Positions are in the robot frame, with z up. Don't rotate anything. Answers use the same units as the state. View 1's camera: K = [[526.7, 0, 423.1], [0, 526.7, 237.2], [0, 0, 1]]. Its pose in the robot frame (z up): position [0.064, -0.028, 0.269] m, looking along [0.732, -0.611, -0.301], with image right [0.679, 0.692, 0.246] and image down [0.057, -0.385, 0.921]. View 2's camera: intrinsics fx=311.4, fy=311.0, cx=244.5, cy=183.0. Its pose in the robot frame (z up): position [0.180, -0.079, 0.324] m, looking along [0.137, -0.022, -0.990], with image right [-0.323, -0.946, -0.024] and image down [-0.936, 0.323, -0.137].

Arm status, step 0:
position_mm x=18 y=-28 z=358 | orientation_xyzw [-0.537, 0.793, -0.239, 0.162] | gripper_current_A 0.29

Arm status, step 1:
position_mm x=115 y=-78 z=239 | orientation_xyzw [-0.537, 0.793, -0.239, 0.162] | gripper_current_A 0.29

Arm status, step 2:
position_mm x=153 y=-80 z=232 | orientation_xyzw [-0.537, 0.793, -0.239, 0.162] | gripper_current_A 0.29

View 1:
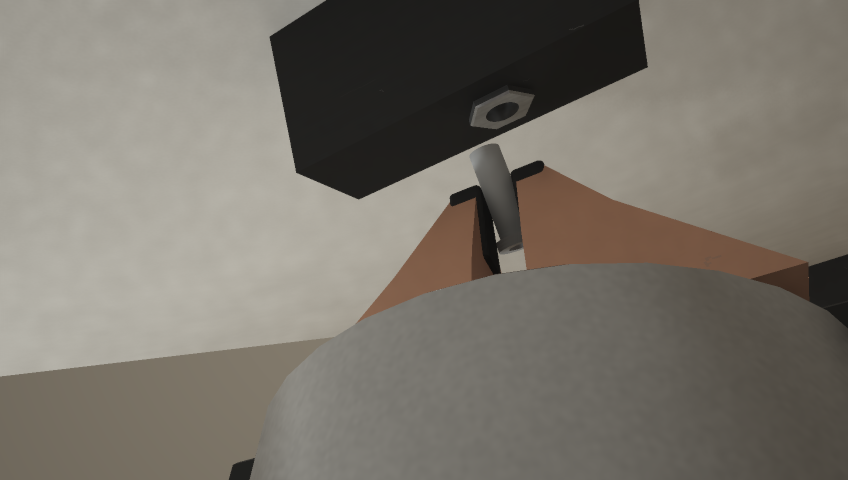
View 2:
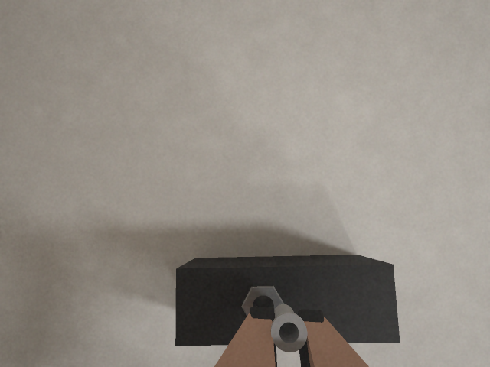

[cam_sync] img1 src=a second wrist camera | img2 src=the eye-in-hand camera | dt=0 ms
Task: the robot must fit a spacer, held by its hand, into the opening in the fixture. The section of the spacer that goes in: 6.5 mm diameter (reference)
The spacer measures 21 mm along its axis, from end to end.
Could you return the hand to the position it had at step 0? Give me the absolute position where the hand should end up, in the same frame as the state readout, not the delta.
x=18 y=-28 z=358
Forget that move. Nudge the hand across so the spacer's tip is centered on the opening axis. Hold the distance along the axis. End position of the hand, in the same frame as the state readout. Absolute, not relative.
x=156 y=-75 z=232
